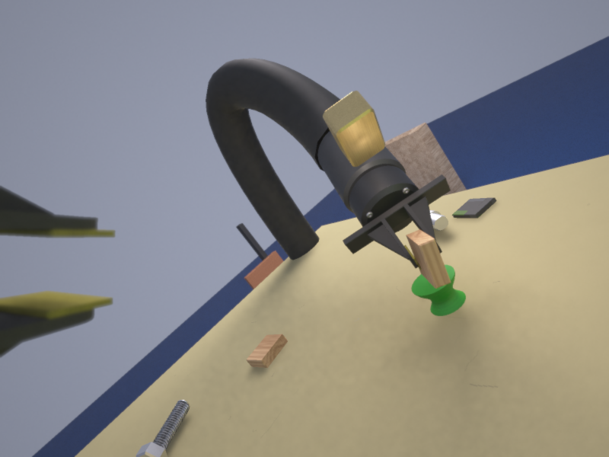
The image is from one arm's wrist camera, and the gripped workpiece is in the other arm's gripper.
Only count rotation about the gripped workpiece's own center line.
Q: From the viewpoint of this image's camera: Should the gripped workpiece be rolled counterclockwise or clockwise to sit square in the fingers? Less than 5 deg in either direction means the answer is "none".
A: Counterclockwise

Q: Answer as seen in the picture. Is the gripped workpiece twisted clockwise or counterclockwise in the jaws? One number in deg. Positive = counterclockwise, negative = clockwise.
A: -12
